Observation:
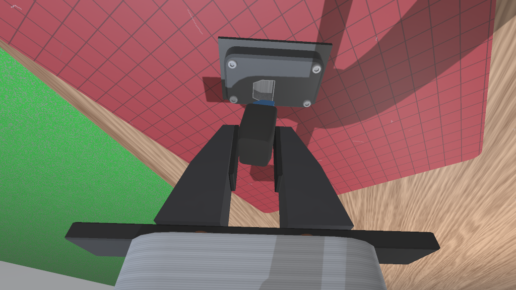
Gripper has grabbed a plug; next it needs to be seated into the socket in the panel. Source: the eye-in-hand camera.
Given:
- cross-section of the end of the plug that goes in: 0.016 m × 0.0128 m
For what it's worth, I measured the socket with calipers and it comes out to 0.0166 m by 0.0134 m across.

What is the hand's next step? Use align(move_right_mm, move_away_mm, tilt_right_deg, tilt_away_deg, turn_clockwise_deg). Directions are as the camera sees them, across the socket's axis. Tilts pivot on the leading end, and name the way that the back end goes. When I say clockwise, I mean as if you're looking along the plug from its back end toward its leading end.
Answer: align(0.0, -0.9, 8, 5, 2)
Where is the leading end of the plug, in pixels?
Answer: (263,110)
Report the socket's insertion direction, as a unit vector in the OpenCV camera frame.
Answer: [0.02, -0.75, 0.66]
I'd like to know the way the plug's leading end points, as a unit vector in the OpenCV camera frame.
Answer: [0.15, -0.69, 0.70]
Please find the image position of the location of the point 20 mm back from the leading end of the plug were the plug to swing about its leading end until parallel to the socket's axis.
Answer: (263,133)
